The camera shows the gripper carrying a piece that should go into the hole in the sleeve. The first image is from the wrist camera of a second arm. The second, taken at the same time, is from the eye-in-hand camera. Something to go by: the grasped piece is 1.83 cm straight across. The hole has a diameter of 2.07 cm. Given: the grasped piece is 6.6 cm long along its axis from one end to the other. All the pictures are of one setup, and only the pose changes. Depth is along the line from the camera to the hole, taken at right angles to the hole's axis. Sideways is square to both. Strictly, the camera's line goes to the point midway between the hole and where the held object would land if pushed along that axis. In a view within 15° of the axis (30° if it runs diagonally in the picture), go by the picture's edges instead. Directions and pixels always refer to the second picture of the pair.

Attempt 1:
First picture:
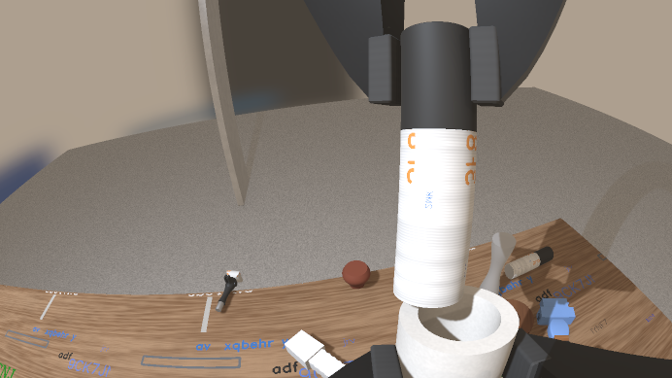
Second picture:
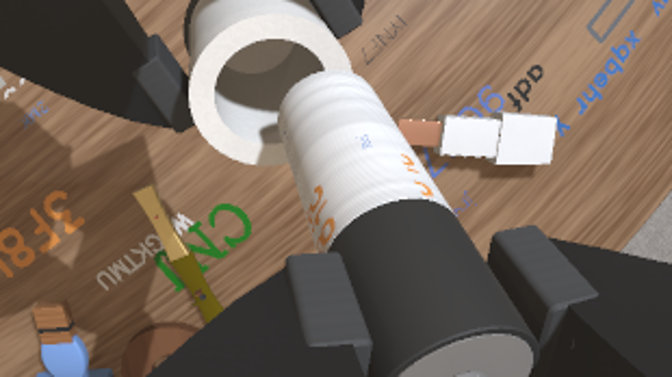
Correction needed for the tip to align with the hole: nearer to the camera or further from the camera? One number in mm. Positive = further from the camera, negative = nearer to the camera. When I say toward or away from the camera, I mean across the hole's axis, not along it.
-7.4
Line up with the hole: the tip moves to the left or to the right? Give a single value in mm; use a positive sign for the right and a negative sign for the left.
-7.6

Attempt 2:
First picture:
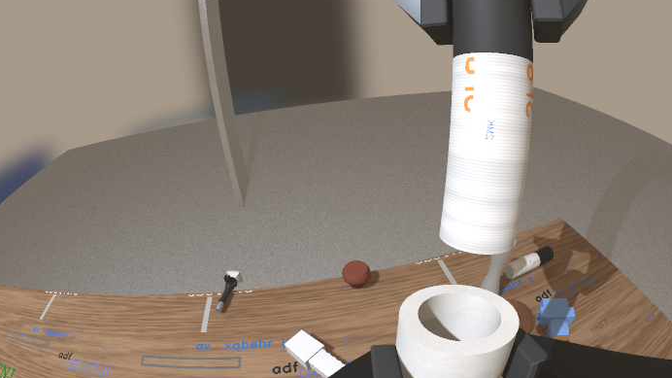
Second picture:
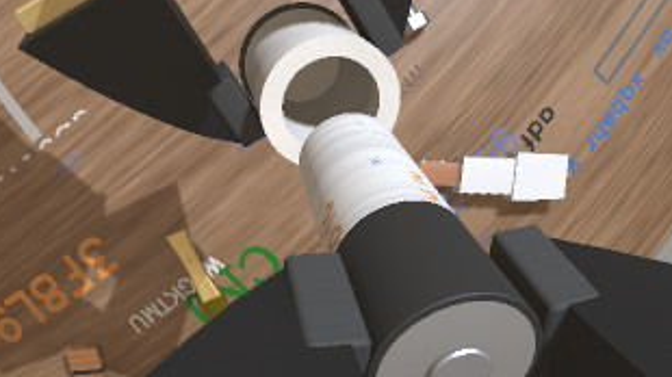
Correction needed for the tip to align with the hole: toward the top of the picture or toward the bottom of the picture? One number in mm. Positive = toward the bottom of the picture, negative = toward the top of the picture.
-5.9
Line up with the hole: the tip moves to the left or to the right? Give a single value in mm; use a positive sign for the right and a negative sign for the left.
0.2
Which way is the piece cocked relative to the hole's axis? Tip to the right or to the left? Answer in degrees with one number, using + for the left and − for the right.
-3

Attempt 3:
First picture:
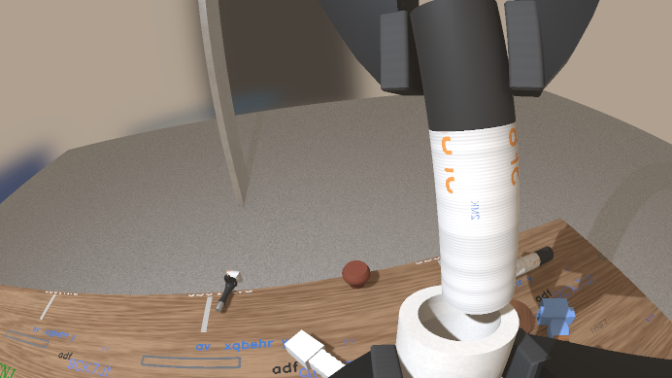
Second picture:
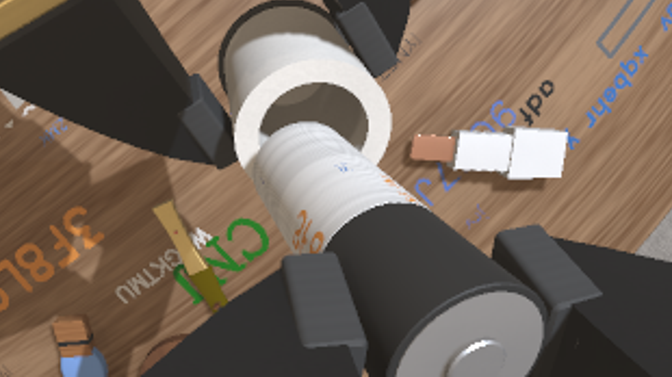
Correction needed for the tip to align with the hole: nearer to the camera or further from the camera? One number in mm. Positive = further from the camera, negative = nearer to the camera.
-3.9
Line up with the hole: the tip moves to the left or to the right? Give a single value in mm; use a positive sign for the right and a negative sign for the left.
4.4
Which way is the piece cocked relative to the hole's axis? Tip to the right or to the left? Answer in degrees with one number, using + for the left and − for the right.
9

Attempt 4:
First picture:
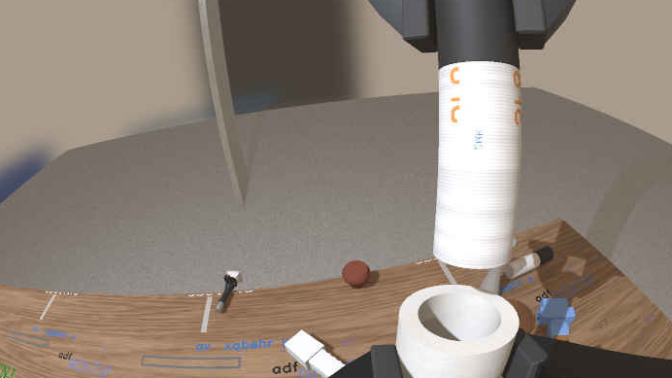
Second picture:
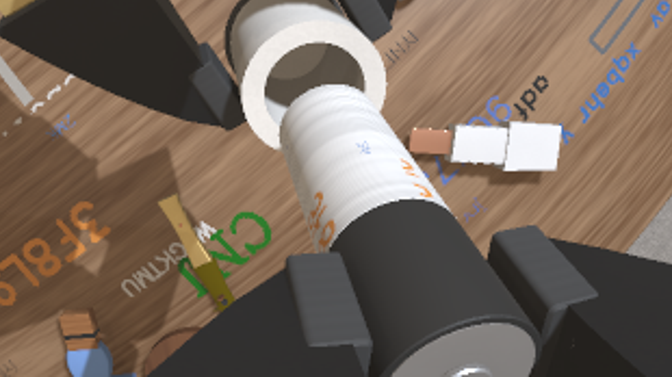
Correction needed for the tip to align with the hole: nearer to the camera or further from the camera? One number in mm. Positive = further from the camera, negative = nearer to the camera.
-2.0
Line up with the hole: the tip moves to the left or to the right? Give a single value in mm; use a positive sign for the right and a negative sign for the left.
1.1

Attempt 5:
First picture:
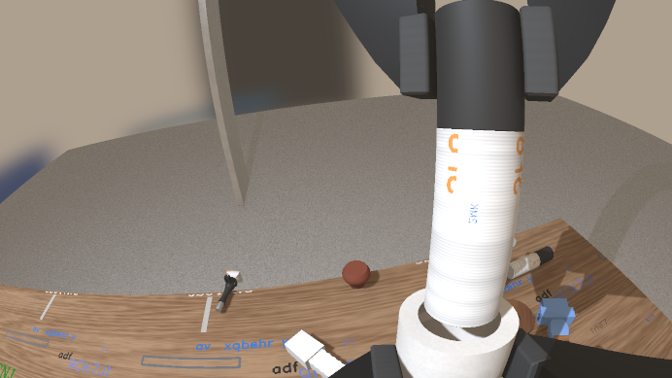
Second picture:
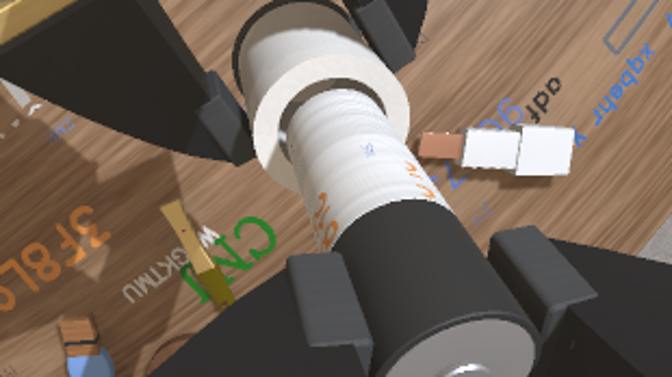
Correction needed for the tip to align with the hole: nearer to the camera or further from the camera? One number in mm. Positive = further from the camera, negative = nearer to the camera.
0.0
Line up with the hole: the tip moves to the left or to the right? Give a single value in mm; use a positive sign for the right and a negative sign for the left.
0.0
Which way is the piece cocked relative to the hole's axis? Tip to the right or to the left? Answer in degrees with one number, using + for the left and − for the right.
0

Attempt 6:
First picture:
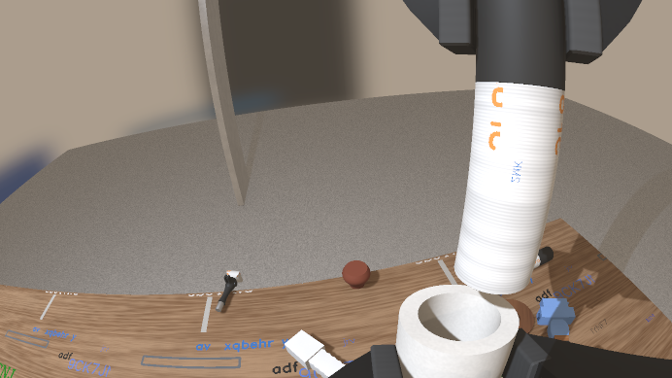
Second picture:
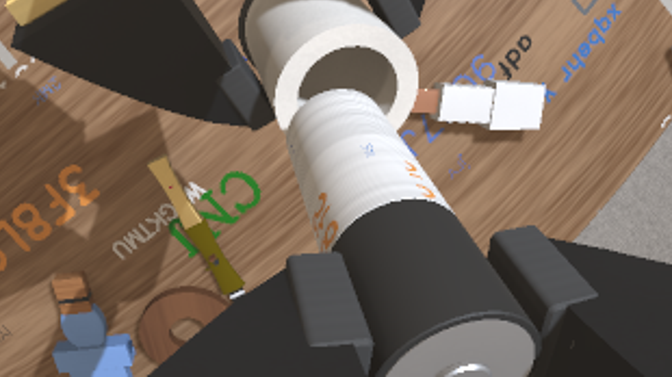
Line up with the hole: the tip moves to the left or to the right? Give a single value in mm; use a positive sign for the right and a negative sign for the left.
6.0
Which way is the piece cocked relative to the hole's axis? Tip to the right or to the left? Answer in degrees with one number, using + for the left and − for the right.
-1
